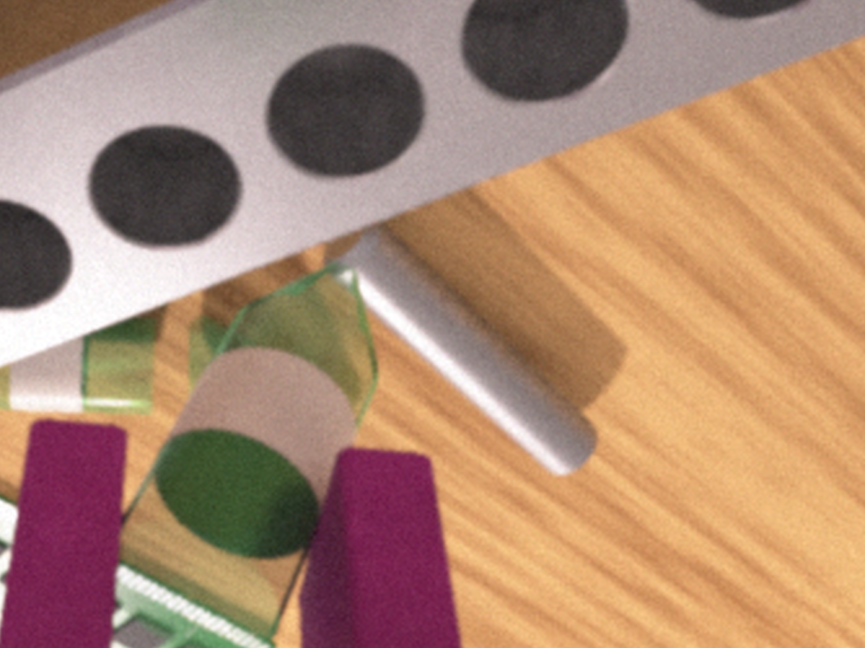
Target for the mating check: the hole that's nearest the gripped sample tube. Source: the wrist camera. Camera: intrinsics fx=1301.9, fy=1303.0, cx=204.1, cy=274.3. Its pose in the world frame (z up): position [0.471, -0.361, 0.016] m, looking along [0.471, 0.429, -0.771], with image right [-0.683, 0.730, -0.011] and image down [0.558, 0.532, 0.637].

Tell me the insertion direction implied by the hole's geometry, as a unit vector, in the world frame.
[0.00, 0.00, -1.00]
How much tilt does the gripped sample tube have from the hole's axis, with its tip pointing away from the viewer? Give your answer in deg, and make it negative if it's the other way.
5
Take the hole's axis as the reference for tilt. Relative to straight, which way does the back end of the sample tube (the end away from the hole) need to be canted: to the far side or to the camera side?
Far side
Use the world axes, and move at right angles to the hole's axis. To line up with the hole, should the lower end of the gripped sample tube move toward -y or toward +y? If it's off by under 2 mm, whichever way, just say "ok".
ok
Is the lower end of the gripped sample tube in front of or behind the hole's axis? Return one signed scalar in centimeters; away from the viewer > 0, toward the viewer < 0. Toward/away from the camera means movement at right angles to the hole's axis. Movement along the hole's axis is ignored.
0.21
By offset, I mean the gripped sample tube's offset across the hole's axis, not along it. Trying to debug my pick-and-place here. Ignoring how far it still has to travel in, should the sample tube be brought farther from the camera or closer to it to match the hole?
Closer
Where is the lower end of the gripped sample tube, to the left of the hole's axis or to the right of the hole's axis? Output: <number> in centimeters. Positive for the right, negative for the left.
-0.28
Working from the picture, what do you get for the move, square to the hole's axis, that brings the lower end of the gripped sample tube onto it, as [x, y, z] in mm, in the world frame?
[-3.5, 0.1, 0.0]
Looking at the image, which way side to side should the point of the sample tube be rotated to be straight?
Left
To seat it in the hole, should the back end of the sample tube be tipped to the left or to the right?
right
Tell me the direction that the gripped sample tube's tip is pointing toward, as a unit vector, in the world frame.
[-0.21, 0.27, -0.94]
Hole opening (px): (346, 116)
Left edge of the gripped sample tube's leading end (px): (324, 276)
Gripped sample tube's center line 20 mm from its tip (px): (284, 396)
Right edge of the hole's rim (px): (425, 105)
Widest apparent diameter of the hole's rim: 157 px
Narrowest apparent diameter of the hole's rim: 131 px
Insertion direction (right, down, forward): [0.01, -0.64, 0.77]
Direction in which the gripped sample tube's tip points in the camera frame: [0.36, -0.57, 0.74]
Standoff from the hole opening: 2.82 cm
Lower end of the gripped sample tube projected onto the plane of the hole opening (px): (325, 132)
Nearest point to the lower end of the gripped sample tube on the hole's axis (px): (365, 259)
